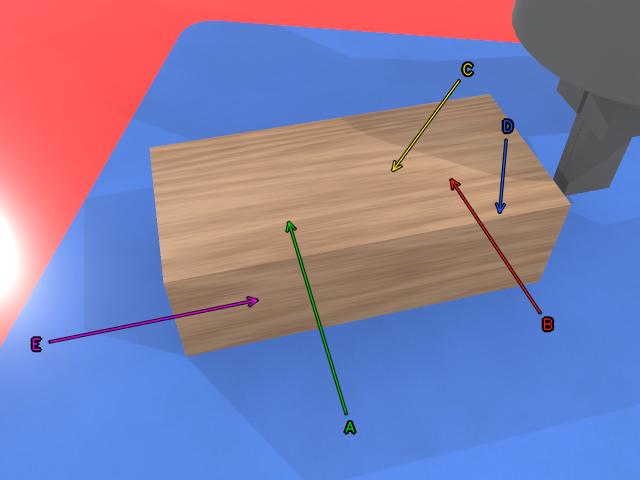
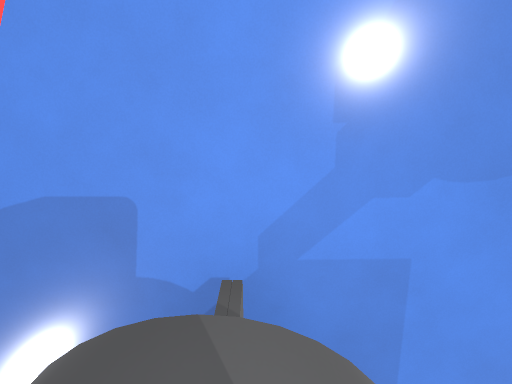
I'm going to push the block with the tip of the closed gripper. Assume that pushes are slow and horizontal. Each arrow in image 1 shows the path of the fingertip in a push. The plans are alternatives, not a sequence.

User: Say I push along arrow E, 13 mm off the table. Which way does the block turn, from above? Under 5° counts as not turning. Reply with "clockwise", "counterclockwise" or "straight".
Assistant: counterclockwise

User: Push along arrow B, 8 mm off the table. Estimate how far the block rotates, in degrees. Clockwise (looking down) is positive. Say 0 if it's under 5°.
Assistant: -40
